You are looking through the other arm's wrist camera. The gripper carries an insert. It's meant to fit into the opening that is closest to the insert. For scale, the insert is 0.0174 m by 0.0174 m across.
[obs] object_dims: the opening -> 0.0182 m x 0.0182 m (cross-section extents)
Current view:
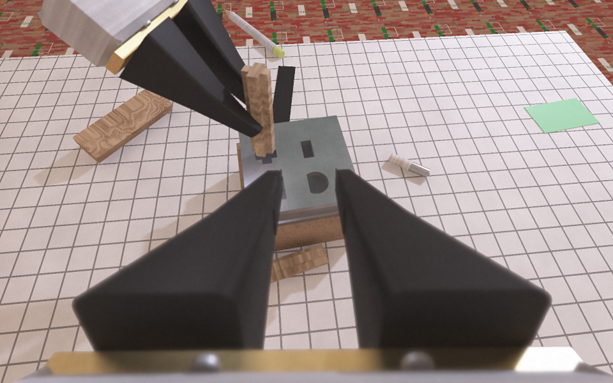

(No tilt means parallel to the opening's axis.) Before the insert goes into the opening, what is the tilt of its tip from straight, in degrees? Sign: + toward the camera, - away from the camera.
+8°

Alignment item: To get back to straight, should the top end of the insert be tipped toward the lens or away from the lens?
The top end should be tipped 8° toward the lens.

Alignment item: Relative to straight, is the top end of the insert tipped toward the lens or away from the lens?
The top end is tipped 8° away from the lens.

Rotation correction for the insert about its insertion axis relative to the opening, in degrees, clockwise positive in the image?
-24

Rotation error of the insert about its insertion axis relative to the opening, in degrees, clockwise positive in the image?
+24

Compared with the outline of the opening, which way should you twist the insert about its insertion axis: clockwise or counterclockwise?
Twist it counterclockwise.

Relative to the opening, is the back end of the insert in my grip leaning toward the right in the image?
Yes

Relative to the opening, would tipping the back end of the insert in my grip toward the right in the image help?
No
